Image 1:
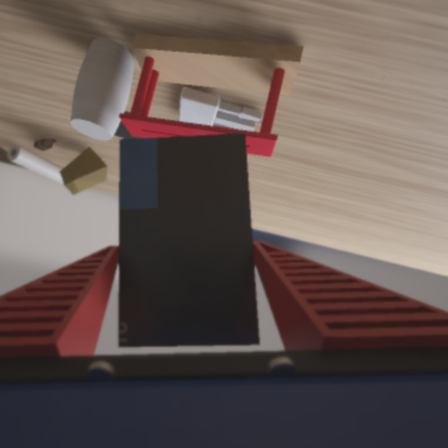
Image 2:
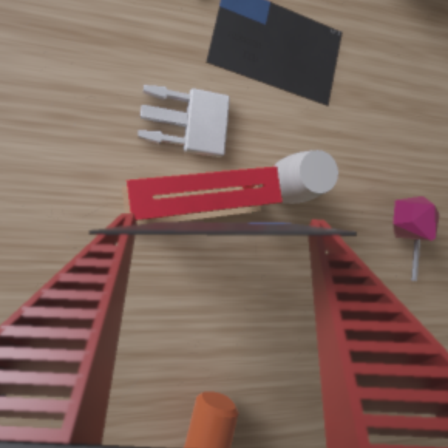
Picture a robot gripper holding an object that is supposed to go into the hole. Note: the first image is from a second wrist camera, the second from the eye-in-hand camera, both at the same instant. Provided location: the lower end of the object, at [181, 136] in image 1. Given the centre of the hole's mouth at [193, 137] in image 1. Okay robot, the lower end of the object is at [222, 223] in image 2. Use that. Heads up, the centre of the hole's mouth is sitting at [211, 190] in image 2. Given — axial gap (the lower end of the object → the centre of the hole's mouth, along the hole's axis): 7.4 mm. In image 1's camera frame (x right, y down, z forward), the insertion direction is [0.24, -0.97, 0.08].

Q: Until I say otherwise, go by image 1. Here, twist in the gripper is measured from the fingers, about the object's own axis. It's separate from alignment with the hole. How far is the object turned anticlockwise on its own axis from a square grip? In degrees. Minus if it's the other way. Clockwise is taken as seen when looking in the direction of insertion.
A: 2
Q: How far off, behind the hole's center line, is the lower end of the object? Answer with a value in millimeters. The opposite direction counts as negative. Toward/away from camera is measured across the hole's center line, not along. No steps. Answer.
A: -14.9
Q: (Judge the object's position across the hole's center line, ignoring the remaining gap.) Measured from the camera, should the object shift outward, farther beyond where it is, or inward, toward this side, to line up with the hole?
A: Outward
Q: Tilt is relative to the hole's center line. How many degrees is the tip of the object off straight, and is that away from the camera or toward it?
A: 6°, away from the camera
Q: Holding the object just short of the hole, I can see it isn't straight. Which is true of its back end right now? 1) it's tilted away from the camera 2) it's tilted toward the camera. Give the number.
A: 2
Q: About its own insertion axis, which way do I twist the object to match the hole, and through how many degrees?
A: Counterclockwise, through 8 degrees.
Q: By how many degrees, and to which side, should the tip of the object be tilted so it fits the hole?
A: 15° to the right
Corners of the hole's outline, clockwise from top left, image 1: [141, 129], [248, 145], [248, 146], [142, 130]
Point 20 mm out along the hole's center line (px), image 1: [183, 177]
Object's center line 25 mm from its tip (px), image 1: [183, 192]
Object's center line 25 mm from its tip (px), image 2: [222, 224]
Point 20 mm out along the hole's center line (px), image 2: [222, 185]
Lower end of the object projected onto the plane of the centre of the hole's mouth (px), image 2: [217, 223]
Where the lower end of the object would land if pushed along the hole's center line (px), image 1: [185, 120]
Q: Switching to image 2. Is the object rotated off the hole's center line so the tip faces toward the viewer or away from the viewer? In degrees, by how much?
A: 16° away
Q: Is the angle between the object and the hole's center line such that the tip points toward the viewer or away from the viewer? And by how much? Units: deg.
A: 16° away
